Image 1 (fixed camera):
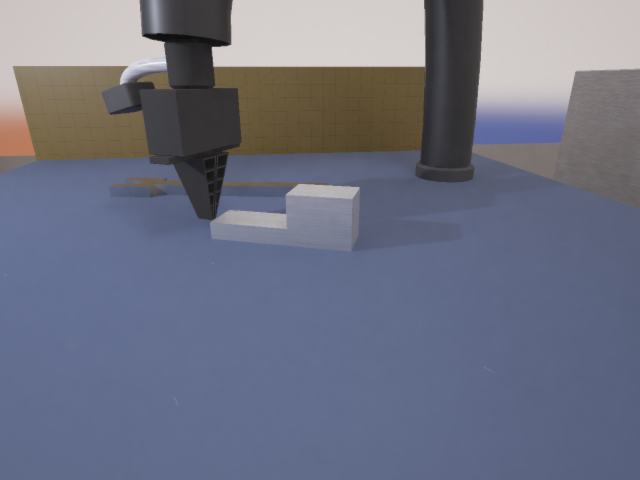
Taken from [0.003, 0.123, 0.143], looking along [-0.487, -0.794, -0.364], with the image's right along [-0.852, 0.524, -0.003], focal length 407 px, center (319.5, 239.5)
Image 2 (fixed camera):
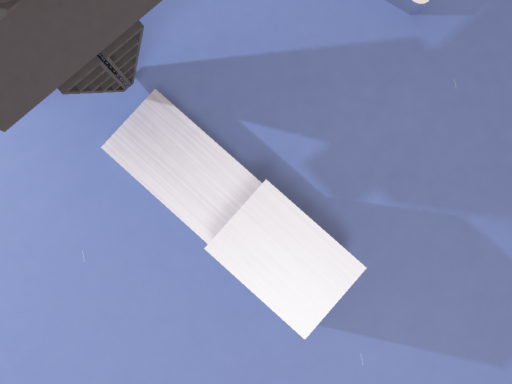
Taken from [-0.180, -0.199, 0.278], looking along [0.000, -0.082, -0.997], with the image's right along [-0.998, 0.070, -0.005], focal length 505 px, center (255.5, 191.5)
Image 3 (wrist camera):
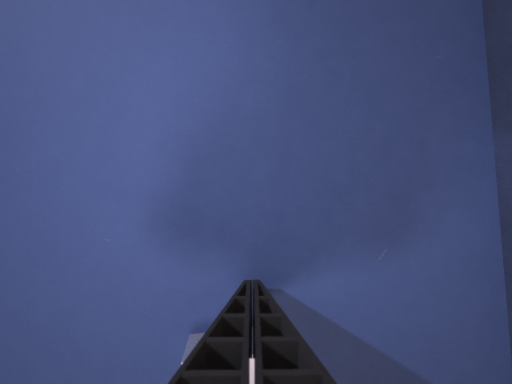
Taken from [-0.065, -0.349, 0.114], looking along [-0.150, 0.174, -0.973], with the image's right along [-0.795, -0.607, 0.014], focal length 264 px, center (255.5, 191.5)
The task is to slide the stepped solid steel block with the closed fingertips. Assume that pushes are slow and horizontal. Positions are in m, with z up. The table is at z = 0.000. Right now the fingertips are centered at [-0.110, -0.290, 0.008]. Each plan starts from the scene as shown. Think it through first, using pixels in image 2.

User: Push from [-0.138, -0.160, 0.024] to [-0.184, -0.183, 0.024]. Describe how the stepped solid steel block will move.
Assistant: Center of mass: [251, 227]
Path: [179, 318] to [268, 264]
Looking along the push, its line passes 0.020 m right of the center of mass.
Pushing on the right turns it counterclockwise.
Answer: It slides, and turns counterclockwise by about 15° (seen from above).

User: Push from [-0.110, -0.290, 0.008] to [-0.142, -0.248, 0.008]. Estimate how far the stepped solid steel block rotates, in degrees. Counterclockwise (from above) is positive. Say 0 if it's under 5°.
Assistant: Center of mass: [251, 227]
Path: [118, 76] to [181, 148]
The line of the push goes through the center of mass.
That leaves almost no lever to turn it.
Answer: 0
